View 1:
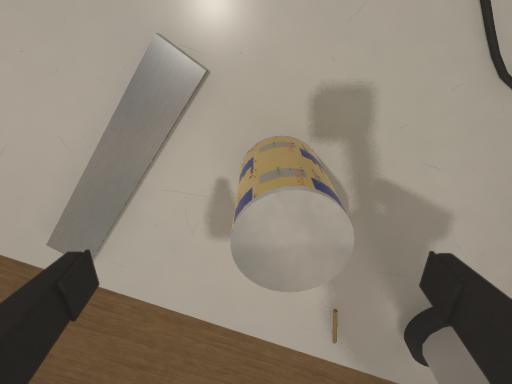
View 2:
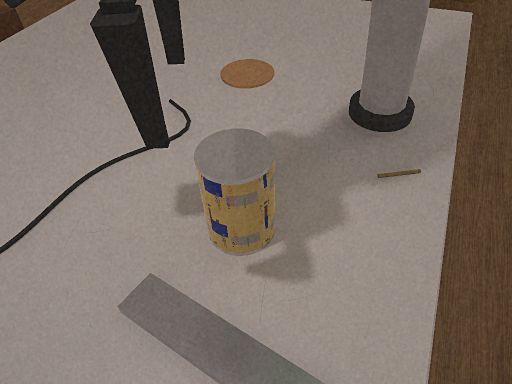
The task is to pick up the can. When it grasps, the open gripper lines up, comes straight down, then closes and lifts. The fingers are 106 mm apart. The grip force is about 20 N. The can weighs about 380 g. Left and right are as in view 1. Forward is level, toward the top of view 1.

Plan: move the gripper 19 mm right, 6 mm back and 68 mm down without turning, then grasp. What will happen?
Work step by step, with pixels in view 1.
Open fingertips: [194, 192] and [393, 193]
Their height above the table: 115 mm
Way in: clear.
Between the pads: nothing. They close 5 mm short of it.
Answer: The fingers miss it, and close on air.

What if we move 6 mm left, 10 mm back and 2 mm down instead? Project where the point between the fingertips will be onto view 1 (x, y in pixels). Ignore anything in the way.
[242, 286]
